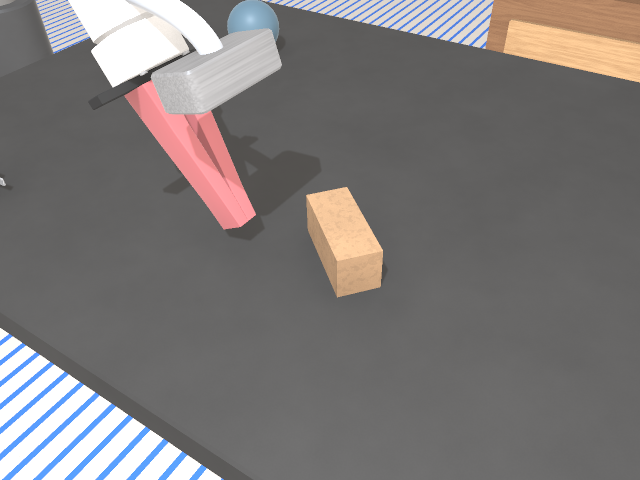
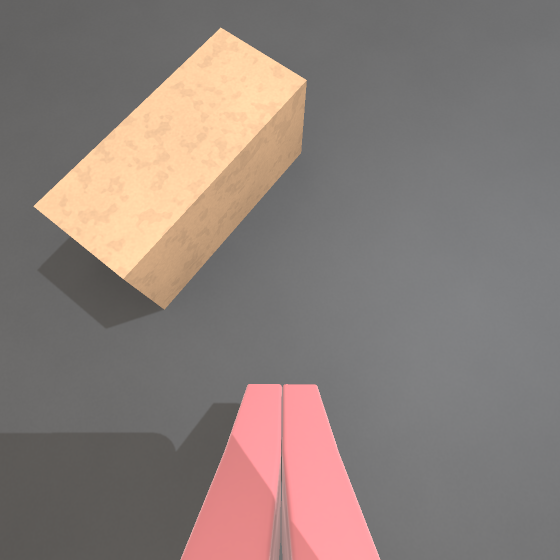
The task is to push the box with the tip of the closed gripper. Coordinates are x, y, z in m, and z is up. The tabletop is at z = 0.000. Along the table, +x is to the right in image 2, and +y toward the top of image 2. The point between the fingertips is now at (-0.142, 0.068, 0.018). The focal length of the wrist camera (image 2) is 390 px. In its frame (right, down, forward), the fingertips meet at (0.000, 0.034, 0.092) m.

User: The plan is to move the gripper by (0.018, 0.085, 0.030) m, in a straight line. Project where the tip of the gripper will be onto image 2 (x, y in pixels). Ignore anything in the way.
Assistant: (360, 32)

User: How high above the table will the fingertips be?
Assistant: 0.048 m

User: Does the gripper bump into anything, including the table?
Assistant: No
